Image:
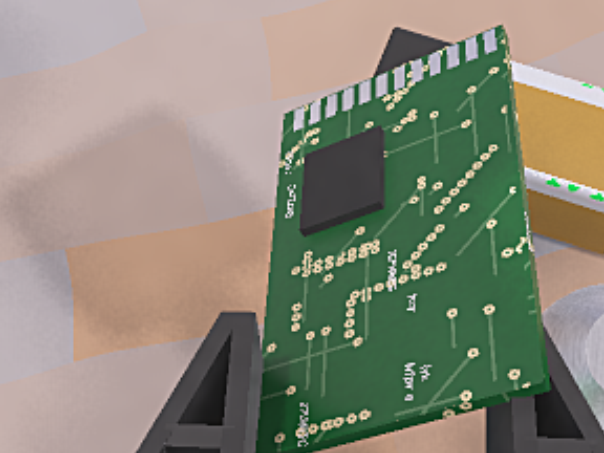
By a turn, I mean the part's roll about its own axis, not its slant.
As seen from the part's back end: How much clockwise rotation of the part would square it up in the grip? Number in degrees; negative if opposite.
28.3
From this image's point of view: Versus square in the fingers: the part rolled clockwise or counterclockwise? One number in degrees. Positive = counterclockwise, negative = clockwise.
28.3
